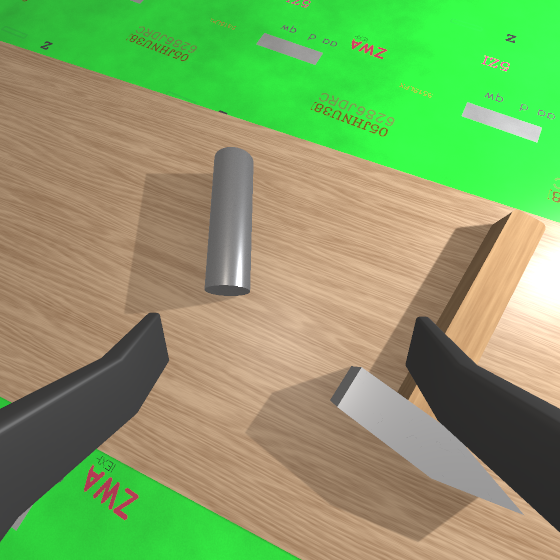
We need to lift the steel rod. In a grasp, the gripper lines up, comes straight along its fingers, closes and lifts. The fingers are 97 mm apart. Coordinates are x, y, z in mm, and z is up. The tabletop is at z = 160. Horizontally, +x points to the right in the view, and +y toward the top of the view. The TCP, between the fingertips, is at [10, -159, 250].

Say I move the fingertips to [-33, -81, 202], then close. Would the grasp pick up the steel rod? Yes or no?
No

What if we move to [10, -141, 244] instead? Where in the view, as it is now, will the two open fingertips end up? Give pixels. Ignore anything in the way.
[175, 298] and [398, 301]
